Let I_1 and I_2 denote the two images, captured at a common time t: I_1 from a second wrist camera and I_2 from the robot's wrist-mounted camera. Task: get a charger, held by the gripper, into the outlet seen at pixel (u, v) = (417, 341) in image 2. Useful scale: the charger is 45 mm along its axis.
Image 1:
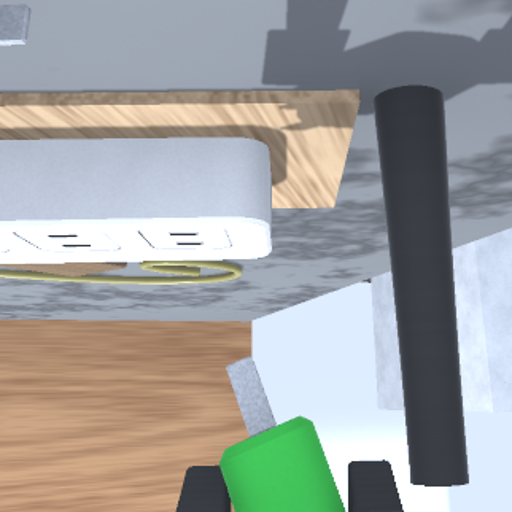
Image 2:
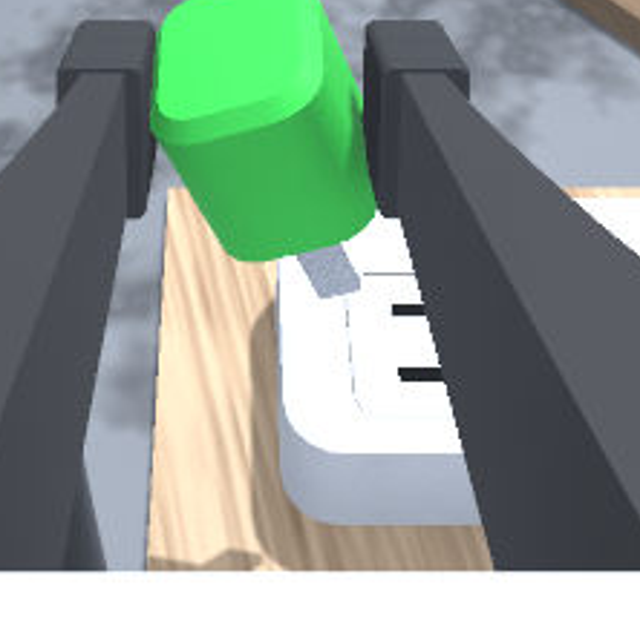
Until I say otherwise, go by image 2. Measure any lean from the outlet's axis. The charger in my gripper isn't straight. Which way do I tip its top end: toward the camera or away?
Away from the camera.
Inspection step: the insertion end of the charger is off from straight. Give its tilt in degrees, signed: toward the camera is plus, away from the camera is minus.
-5°
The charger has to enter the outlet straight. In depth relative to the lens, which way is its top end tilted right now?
Toward the lens
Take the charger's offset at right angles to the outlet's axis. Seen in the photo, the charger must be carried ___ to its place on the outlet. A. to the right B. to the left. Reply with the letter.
A
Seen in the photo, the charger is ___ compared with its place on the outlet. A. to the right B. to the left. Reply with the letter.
B
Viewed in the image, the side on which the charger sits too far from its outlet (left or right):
Left
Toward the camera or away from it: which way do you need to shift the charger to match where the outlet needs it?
Away
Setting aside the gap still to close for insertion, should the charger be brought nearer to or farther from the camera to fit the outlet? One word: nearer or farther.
farther
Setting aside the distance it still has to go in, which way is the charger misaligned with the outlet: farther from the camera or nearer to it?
Nearer
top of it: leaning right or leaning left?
left
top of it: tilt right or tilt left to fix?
right
